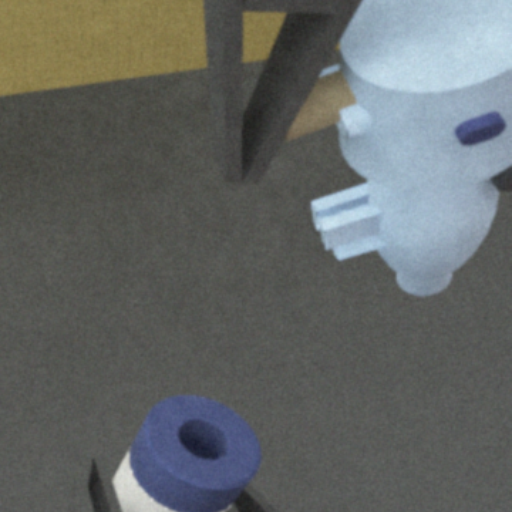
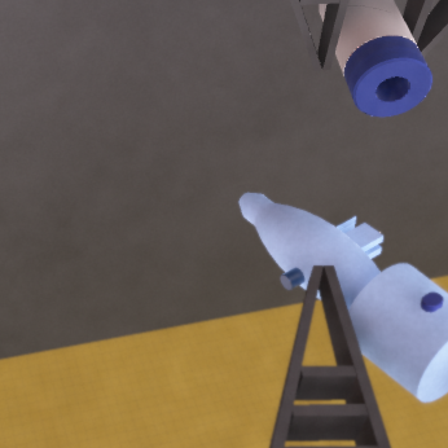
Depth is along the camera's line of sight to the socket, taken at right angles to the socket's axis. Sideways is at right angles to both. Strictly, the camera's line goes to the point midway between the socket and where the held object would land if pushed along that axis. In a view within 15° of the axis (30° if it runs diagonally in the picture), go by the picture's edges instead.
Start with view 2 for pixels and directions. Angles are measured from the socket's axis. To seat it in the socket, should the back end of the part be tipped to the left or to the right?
left
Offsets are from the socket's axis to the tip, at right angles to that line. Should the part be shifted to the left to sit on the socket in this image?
No
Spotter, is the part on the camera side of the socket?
No
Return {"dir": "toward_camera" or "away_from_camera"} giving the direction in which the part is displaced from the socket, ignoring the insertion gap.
{"dir": "away_from_camera"}
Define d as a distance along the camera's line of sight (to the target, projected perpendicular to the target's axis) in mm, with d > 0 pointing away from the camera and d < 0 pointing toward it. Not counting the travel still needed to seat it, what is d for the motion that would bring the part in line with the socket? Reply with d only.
-4
